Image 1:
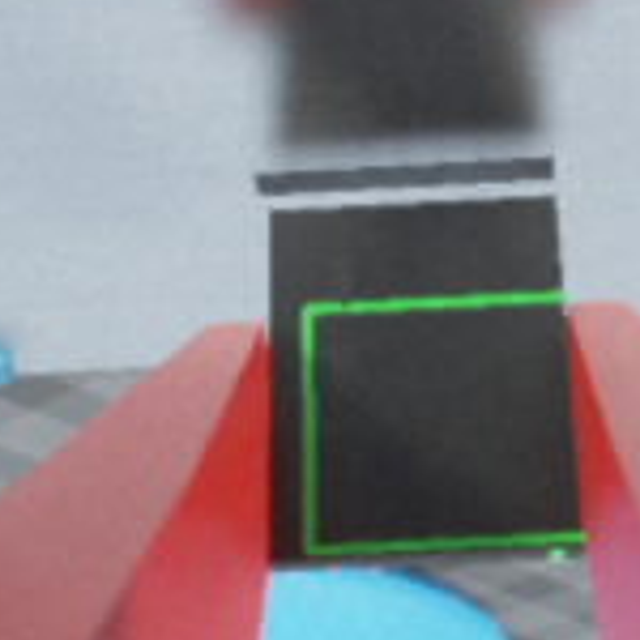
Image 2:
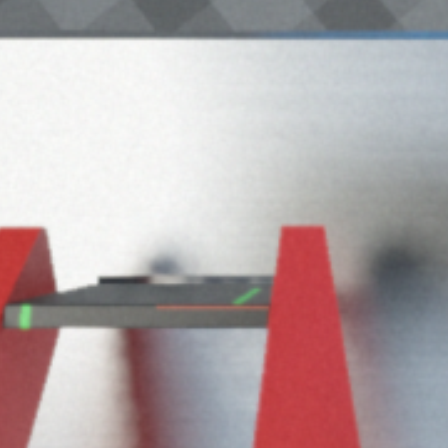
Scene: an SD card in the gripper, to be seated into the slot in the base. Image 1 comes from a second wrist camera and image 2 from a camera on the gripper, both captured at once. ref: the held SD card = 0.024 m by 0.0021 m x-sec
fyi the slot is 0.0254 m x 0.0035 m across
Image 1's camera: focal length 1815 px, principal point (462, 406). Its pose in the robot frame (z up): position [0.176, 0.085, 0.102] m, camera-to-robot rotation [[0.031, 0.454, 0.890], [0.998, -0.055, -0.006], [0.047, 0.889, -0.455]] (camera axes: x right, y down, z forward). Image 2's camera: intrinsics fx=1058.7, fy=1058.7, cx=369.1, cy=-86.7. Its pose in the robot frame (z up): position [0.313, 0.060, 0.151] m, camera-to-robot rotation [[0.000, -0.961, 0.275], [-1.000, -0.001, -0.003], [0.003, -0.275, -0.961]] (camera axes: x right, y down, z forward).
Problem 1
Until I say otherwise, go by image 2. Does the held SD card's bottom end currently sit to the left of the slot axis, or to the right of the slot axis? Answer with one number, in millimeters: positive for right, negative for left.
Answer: -0.6
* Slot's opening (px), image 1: (405, 176)
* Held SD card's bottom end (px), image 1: (413, 207)
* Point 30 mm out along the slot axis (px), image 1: (417, 500)
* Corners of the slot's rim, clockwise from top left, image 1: (252, 173), (555, 156), (554, 180), (258, 196)
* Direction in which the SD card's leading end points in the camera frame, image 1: [-0.04, -0.89, 0.45]
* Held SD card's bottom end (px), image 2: (191, 292)
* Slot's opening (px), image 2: (200, 290)
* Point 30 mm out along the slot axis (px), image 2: (152, 312)
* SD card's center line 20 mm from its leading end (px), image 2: (160, 306)
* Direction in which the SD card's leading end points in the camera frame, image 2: [-0.01, 0.28, 0.96]
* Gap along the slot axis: 3.1 mm
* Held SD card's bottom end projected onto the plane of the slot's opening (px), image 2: (195, 291)
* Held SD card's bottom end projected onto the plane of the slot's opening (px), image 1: (412, 176)
